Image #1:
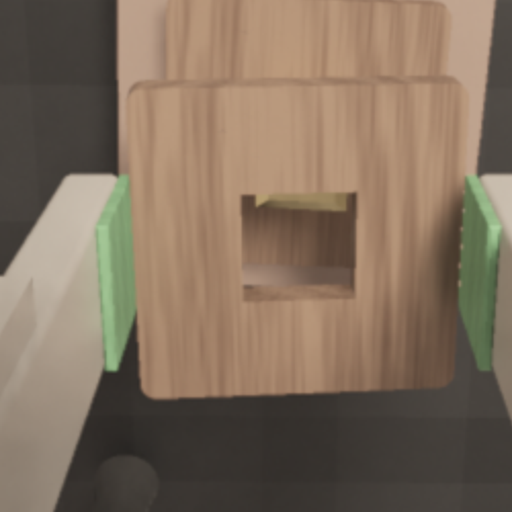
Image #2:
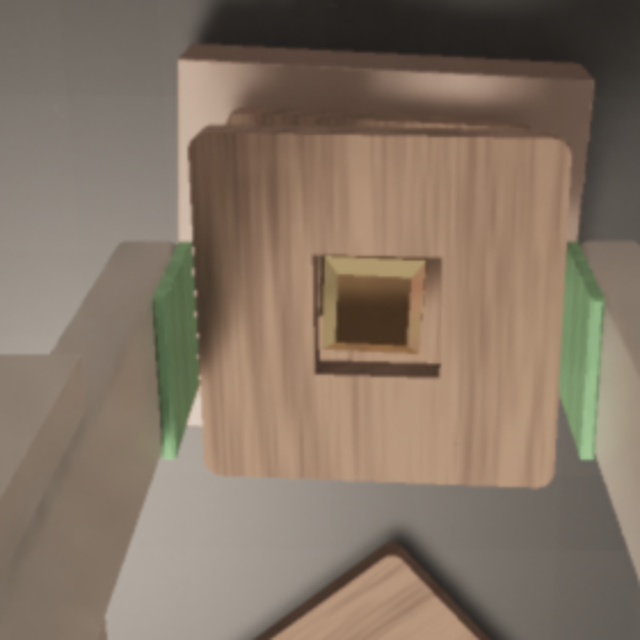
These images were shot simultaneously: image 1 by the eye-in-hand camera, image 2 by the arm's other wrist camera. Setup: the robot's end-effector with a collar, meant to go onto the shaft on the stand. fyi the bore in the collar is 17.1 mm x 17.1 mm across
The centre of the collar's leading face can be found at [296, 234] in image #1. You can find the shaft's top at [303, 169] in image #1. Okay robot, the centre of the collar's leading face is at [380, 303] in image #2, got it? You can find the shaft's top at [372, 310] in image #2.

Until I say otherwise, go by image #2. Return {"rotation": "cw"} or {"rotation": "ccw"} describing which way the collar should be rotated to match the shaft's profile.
{"rotation": "cw"}

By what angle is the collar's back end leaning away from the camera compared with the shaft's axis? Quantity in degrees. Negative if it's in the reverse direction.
-1

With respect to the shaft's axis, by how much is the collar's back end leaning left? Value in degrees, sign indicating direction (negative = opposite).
5

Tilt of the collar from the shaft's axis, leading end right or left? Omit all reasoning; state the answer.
right

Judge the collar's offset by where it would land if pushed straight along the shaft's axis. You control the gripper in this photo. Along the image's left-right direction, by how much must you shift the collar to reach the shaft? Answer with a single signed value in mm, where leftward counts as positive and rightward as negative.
+1 mm

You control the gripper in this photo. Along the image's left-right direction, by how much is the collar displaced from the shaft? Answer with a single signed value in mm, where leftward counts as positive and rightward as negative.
-1 mm

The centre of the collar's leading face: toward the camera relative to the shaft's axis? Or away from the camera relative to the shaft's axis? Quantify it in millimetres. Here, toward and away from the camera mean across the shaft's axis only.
6 mm toward

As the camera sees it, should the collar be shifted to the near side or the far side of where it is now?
the far side
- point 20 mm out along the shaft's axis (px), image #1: [303, 209]
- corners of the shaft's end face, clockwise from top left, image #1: [271, 135], [338, 138], [334, 202], [268, 199]
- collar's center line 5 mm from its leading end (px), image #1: [298, 246]
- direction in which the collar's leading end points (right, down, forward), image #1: [-0.08, -0.37, 0.92]
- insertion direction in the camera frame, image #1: [0.00, -0.36, 0.93]
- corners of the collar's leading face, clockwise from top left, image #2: [195, 123], [569, 129], [551, 470], [212, 457]
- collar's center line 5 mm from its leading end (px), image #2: [377, 316]
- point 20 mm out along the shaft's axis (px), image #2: [372, 362]
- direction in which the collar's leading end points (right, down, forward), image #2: [0.08, -0.35, 0.93]
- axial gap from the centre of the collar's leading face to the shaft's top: 14 mm
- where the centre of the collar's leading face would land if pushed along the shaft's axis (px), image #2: [380, 271]
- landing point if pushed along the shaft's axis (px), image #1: [296, 205]
